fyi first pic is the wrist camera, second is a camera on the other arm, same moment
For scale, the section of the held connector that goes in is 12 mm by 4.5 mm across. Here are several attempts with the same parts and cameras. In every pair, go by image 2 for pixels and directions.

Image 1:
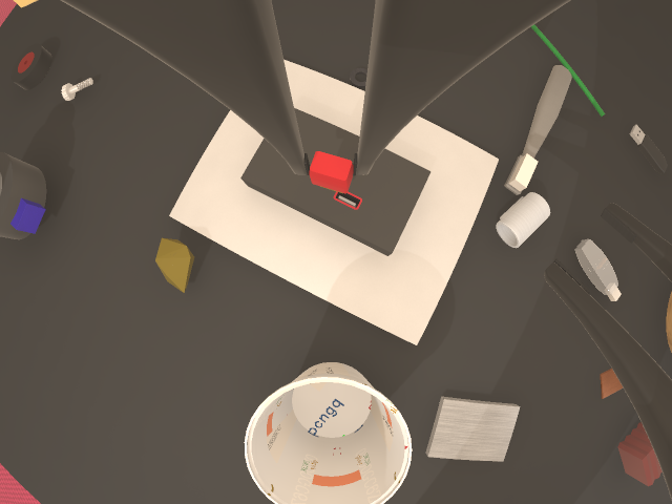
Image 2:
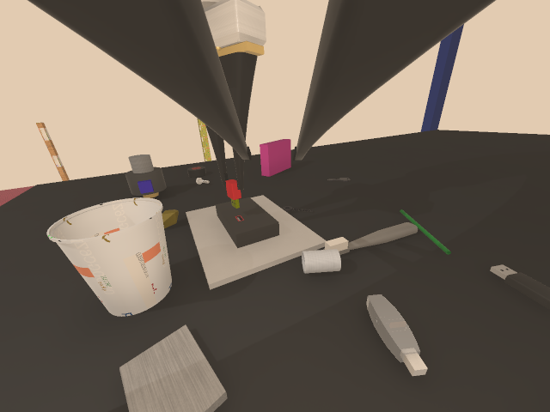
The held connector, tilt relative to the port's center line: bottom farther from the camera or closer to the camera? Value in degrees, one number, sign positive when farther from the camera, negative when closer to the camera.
0
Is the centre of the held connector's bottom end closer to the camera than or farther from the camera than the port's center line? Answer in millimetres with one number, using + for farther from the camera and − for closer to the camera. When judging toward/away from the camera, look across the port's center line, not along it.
+8.0
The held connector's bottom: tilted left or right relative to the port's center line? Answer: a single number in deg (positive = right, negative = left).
+1
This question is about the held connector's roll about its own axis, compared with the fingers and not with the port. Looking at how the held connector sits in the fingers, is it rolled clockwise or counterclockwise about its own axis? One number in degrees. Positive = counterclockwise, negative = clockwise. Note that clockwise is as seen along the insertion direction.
-17
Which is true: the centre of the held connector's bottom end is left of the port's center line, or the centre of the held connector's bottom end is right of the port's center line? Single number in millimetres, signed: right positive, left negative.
-2.5
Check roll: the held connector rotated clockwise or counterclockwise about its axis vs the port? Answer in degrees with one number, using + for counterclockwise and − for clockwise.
+9
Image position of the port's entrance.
(239, 218)

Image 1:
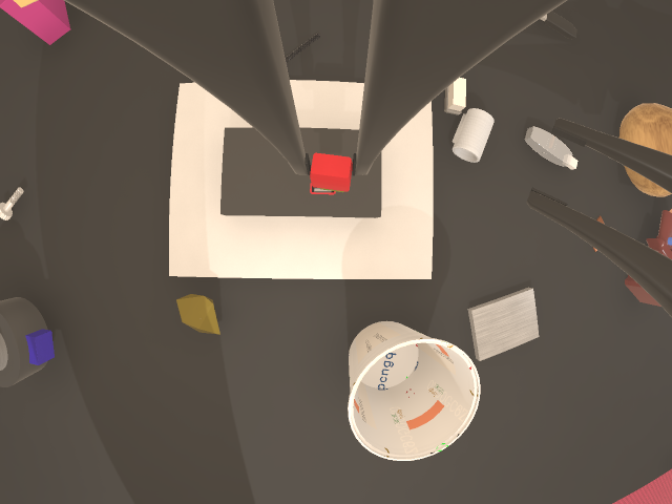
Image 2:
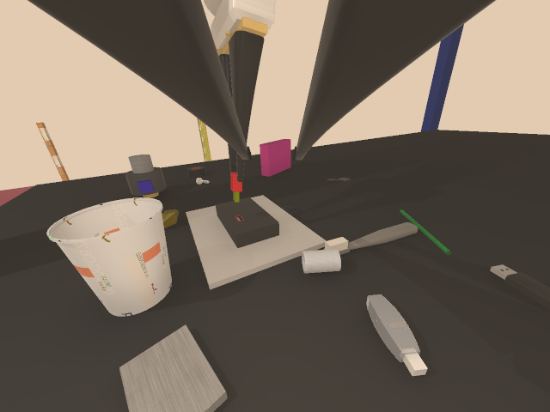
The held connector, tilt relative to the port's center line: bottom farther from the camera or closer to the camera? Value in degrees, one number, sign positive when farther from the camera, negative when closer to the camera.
-8
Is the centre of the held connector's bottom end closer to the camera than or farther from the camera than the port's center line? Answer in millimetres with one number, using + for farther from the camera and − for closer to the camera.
-3.8
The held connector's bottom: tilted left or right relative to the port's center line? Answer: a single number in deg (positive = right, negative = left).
-7
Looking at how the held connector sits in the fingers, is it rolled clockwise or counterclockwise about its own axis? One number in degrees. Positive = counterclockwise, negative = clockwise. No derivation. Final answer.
-8
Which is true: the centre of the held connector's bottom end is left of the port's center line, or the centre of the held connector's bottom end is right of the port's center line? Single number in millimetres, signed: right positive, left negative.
-1.2
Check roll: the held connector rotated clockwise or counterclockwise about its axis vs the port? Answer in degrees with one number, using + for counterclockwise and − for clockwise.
-8
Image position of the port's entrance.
(239, 218)

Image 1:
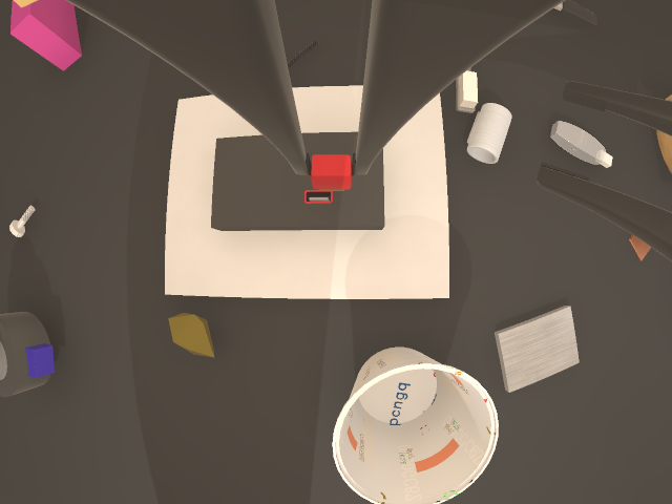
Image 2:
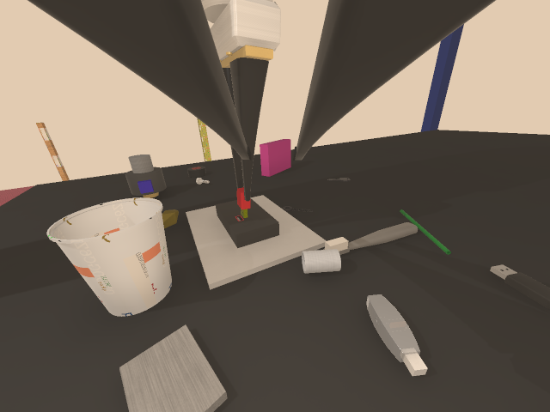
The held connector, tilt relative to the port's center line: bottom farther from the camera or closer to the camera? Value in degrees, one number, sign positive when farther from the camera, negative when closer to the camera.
+1
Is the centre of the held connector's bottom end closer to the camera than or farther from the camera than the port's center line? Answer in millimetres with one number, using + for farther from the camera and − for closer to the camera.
-6.0
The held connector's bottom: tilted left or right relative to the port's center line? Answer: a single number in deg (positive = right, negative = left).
-4
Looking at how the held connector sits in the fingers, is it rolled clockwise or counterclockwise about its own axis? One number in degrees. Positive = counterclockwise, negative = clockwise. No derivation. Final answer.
0
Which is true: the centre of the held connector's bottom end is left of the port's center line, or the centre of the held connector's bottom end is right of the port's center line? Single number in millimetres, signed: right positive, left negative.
+5.7
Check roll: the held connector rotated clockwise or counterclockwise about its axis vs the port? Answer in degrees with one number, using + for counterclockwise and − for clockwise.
0
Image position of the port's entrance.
(239, 218)

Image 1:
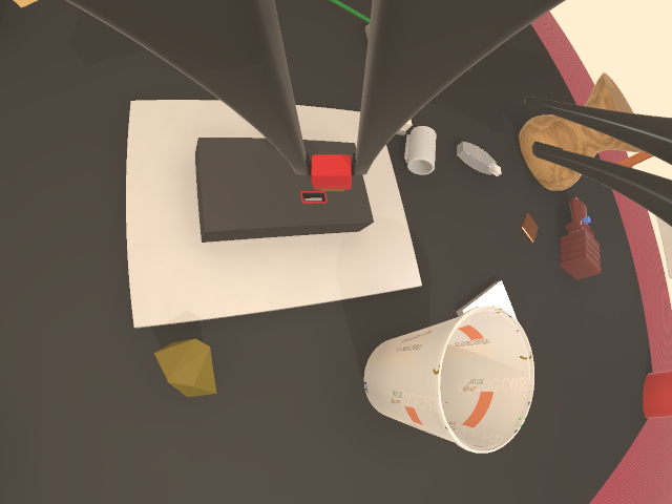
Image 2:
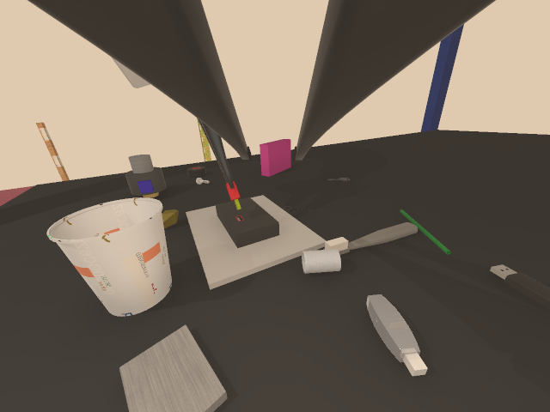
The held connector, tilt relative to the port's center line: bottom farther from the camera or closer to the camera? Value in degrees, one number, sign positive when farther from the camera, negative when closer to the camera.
-25
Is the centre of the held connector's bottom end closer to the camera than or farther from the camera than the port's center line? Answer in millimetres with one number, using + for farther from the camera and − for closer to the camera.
-4.3
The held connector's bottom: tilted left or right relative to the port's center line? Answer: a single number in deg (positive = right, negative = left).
+12
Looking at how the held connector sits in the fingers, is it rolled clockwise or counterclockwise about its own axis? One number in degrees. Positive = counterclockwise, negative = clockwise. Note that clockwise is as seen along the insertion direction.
0
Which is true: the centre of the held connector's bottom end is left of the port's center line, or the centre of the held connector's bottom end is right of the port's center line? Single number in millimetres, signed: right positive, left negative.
+1.1
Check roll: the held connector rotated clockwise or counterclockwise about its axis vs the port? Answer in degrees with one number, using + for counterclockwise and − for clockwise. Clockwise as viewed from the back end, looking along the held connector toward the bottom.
-11
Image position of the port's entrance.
(239, 218)
